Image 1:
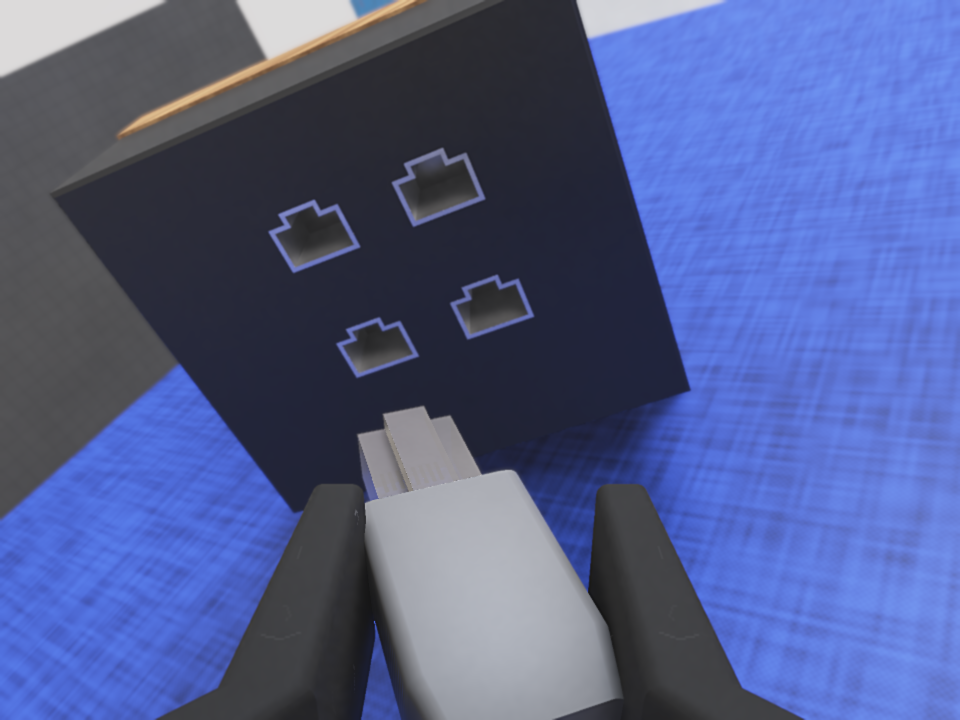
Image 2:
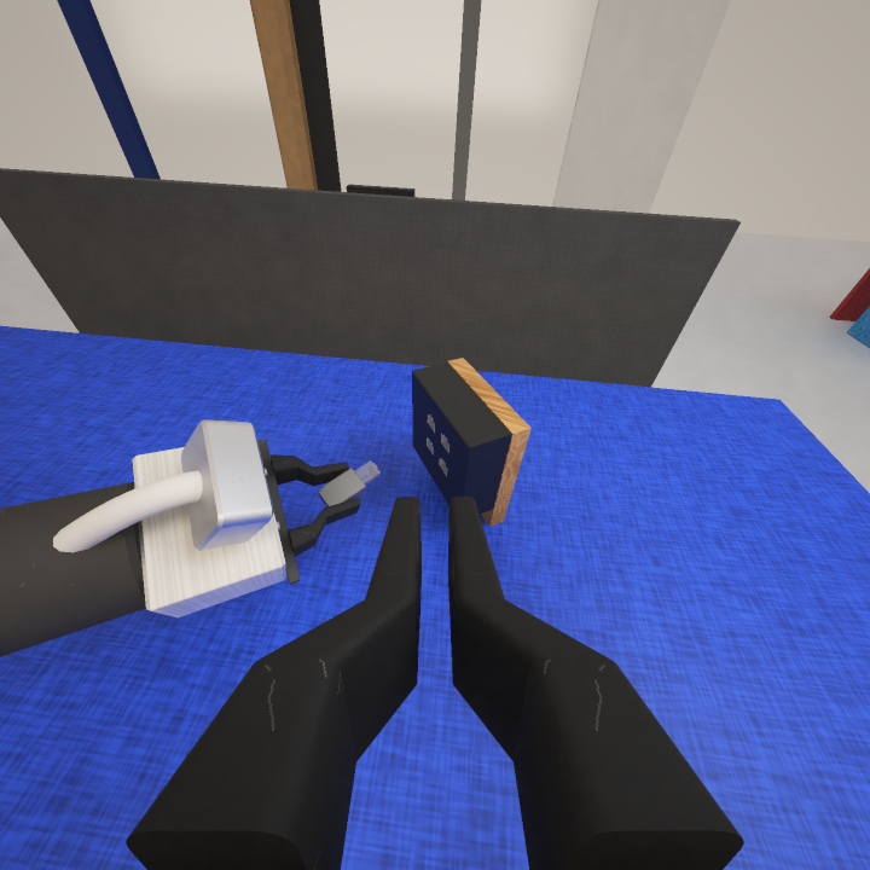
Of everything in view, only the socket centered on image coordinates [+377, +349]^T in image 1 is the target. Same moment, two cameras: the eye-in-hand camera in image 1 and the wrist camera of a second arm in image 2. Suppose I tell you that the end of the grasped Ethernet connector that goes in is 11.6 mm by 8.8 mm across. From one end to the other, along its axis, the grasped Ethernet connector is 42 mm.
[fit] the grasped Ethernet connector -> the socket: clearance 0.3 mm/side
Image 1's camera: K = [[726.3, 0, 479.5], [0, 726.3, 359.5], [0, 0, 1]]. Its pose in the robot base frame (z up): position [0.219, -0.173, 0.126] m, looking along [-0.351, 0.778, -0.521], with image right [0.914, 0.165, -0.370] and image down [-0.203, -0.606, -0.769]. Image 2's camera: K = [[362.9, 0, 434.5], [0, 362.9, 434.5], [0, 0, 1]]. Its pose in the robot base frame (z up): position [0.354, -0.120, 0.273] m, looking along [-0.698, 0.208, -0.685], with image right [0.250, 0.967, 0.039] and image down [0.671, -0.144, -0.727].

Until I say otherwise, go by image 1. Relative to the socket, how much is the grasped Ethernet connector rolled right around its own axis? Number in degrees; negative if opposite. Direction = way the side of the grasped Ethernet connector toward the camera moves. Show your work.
Across its leading end, its midline runs from (359, 455) to (450, 435)
Matched to the socket, that would run from (364, 468) to (446, 422)
So it's rolled about 22° right
=> 22
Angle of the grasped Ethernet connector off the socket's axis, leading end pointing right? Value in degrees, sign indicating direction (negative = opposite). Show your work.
Leading end at (405, 445)
30 mm back along its center line: (486, 637)
If it were straight, that would be at (381, 663)
The difference has a component of 98.9 px right
At about 10.99 px/mm, that's 98.9 / 10.99 = 9.0 mm
Its back end leans asin(9.0 / 30) = 17° that way, so its leading end points left
=> -17
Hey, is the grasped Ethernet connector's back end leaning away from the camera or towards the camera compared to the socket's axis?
towards
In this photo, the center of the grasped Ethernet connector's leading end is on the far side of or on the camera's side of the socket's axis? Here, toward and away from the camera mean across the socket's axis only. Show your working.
Image 1: leading end at (405, 445), socket at (377, 349)
Image 2: leading end at (375, 467), socket at (430, 446)
Let g be the gap along the axis, d the offset away from image 1's camera, and s the offset to the right in image 1
s ≈ 6.5 mm
In image 1 it looks 11.0 mm out along the axis: 0.56 g + 0.83 d - 0.03 s = 11.0
In image 2 it looks 42.3 mm out along the axis: 0.95 g + 0.31 d - 0.05 s = 42.3
Solving: g = 51.9 mm, d = -21.5 mm
=> camera's side
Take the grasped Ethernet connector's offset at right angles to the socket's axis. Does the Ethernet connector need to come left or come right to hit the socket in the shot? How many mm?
Left, 6.5 mm
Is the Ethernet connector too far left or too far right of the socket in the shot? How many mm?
Right, 6.5 mm
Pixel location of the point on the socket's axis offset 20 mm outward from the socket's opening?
(365, 411)
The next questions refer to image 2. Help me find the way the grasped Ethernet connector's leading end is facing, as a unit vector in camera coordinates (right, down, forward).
[0.73, -0.50, 0.47]
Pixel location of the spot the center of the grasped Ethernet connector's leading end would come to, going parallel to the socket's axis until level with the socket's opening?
(440, 447)
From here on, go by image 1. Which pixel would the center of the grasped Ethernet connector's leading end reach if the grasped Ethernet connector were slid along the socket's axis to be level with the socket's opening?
(426, 260)
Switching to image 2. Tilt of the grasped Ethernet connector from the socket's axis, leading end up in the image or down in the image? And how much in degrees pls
up, 16 degrees
